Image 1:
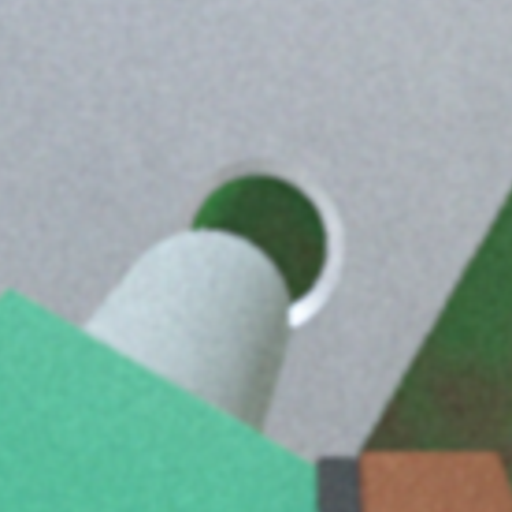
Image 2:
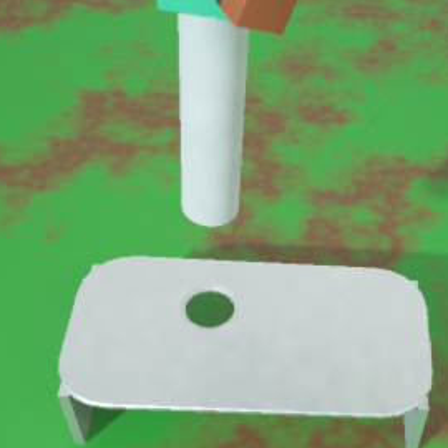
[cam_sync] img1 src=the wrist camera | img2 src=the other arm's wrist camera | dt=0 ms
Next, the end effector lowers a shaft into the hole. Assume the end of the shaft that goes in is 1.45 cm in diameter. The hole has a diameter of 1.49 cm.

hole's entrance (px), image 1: (258, 246)
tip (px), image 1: (205, 319)
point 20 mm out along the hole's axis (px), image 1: (253, 269)
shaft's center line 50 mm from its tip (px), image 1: (114, 491)
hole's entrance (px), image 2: (209, 306)
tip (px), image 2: (210, 206)
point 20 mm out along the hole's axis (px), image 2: (205, 261)
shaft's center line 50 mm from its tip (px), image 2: (214, 32)
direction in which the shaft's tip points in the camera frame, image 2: [-0.16, 0.60, 0.79]
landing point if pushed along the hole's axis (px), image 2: (218, 313)
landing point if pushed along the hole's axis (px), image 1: (226, 260)
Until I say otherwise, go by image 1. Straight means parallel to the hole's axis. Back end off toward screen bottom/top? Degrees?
Toward screen bottom, 3°
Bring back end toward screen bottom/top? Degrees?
Toward screen top, 3°
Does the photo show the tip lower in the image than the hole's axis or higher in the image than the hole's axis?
lower
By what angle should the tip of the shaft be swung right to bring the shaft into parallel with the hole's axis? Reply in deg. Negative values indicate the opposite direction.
-3
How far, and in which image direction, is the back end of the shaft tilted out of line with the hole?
3° to the left
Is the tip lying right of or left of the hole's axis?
left
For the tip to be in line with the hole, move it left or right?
right
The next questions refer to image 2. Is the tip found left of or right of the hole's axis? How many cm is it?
right, 0.2 cm
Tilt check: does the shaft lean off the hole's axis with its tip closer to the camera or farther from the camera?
farther
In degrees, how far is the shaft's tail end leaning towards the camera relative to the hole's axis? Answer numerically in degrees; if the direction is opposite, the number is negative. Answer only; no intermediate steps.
+2
